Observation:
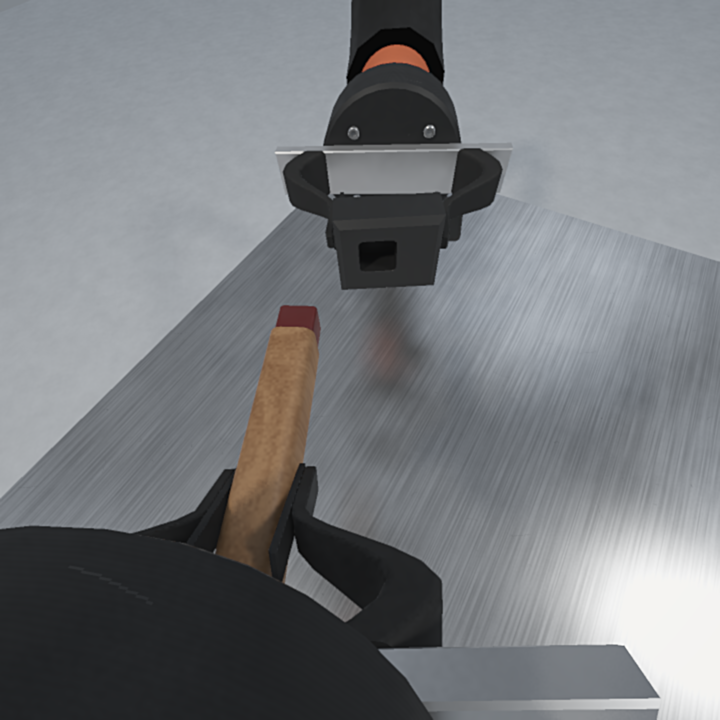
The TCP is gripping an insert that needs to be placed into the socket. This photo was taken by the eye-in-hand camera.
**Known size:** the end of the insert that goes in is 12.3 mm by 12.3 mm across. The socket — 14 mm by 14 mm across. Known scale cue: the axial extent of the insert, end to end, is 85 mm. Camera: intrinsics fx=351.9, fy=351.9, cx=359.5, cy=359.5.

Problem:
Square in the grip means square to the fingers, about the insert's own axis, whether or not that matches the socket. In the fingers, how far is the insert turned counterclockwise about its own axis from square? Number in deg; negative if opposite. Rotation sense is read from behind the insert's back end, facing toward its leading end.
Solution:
-1.4

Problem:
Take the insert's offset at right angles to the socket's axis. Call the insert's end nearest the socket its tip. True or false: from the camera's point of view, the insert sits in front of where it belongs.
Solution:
False

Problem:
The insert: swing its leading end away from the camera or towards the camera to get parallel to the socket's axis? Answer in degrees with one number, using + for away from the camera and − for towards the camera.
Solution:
0.6

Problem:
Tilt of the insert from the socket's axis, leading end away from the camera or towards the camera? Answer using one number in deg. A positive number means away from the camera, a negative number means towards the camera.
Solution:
-0.6

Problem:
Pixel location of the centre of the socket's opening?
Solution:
[378, 257]

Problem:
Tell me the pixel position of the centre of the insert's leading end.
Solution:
[301, 317]

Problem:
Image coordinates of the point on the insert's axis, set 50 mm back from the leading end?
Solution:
[272, 464]

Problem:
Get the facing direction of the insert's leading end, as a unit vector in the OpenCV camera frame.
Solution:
[0.06, -0.83, 0.55]

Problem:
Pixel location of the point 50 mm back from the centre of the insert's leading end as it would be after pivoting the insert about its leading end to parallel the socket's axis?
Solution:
[287, 464]

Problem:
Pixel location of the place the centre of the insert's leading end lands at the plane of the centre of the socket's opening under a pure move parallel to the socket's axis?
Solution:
[306, 263]
